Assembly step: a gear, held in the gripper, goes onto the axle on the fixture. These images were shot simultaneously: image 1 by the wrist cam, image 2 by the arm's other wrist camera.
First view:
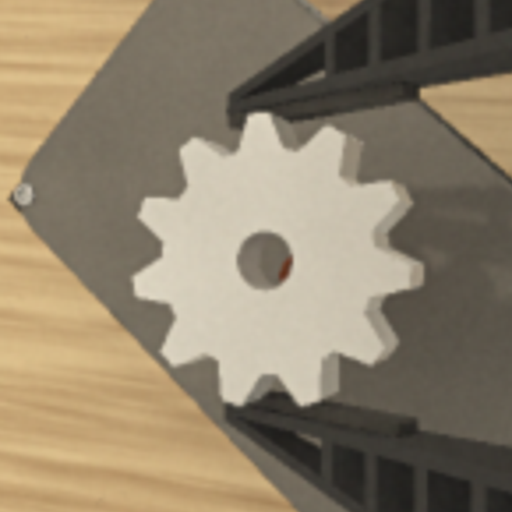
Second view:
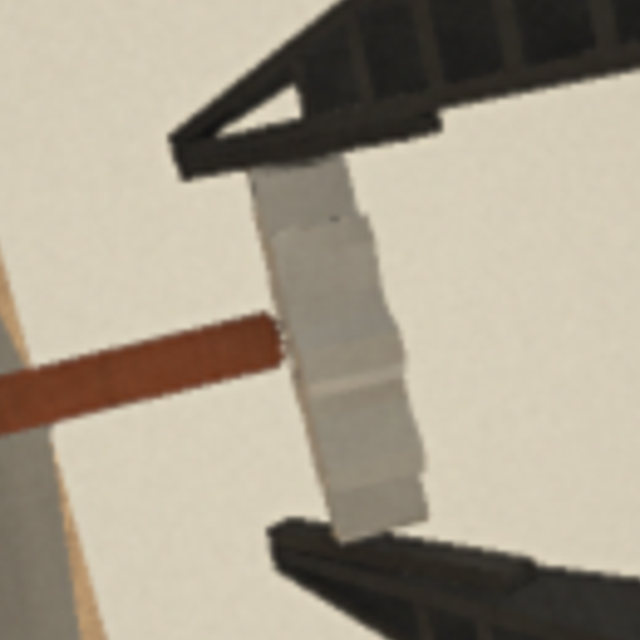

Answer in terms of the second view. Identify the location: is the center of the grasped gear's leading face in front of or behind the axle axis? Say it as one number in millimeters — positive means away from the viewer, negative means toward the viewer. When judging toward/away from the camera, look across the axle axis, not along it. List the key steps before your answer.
The second view: leading end at (291, 353), axle at (280, 337)
The first view: leading end at (286, 260), axle at (297, 275)
Let g be the gap along the axis, d the offset away from the second view's camera, and s the offset downward in the second view
s ≈ 2.1 mm
In the second view it looks 0.8 mm out along the axis: 1.0 g - 0.03 d = 0.8
In the first view it looks 1.7 mm out along the axis: 0.31 g + 0.93 d - 0.21 s = 1.7
Solving: g = 0.9 mm, d = 2.0 mm
So: +2.0

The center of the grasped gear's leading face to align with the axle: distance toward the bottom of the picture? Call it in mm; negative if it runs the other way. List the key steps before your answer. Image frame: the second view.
Leading end at (291, 353), axle at (280, 337)
Gap along the axis ≈ 0.8 mm
Pushed straight on, it lands at (284, 355)
Its miss has a component of 17.9 px toward the bottom of the picture
Scale that way ≈ 8.56 px/mm
Offset = 17.9 / 8.56 = 2.1 mm
So: -2.1
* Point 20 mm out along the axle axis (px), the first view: (254, 277)
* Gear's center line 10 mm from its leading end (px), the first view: (265, 260)
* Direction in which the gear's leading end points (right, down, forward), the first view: [0.33, 0.01, 0.94]
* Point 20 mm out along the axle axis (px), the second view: (447, 297)
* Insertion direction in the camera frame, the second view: [-0.97, 0.24, -0.04]
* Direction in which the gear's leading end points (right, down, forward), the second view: [-0.97, 0.24, -0.04]
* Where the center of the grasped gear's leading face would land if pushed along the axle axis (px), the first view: (287, 260)
